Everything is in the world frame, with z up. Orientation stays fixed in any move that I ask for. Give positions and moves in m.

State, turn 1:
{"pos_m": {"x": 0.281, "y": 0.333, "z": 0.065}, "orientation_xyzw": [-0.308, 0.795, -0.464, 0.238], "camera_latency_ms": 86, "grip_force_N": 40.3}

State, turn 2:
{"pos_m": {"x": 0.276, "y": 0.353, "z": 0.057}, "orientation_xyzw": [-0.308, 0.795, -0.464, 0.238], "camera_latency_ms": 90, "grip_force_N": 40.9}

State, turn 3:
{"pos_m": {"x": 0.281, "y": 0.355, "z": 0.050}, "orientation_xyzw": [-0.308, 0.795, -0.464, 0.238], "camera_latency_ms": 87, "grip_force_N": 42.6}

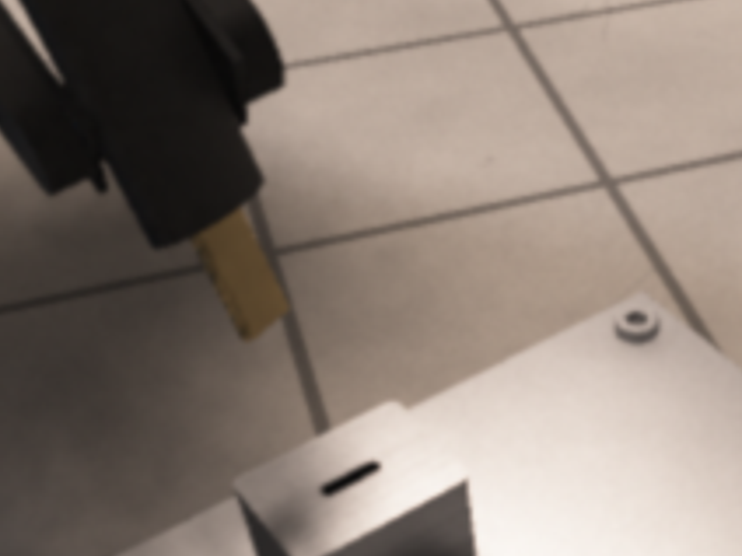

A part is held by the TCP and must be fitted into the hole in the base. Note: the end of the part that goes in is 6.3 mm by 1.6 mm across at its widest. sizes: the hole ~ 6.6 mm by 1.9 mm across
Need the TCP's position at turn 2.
{"x": 0.276, "y": 0.353, "z": 0.057}
